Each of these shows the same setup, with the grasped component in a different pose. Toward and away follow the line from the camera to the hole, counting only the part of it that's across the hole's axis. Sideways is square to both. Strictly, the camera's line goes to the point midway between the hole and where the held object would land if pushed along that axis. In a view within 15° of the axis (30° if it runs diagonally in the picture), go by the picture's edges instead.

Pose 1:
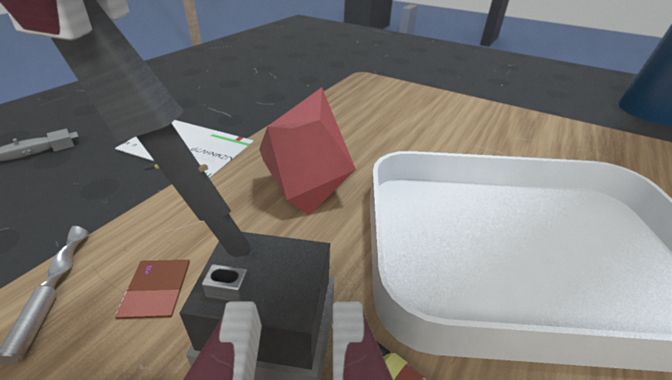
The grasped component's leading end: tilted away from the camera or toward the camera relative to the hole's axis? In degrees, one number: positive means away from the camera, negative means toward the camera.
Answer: -10
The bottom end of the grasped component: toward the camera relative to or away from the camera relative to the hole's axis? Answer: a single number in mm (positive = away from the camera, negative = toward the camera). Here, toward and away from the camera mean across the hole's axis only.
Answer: 5.0
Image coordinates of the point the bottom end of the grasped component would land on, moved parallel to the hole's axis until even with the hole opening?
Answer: [242, 258]

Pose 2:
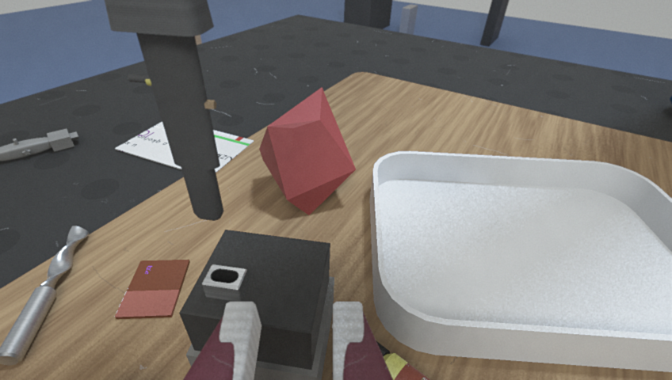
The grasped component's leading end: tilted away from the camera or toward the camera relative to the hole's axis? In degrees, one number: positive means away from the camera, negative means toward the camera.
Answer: 0
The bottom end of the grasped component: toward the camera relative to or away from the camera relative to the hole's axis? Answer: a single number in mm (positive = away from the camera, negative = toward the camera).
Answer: 0.0
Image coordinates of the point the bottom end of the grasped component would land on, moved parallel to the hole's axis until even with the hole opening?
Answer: [224, 275]
